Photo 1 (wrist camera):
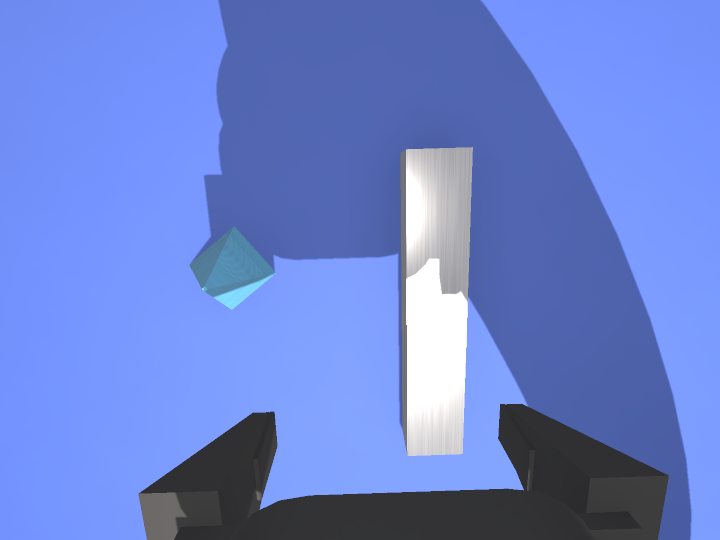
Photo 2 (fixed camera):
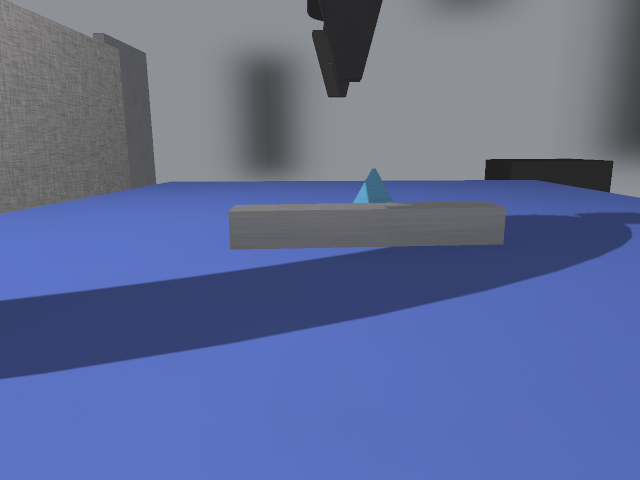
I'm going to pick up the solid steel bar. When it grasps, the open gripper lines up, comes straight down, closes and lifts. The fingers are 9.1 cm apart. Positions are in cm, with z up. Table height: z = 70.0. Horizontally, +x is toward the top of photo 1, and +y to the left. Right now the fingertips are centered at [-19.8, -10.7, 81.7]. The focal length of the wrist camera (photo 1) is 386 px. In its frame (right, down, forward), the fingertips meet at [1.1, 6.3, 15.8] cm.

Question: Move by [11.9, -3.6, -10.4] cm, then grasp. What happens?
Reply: It swings in the fingers, since they grip too far from its center of mass.

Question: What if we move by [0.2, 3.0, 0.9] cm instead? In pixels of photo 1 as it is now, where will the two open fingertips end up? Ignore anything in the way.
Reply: [193, 438] and [429, 430]

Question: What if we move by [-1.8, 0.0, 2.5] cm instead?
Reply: [264, 516] and [519, 507]

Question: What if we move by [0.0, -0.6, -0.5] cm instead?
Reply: [294, 420] and [509, 413]

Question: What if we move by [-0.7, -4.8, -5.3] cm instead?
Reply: [383, 377] and [549, 372]
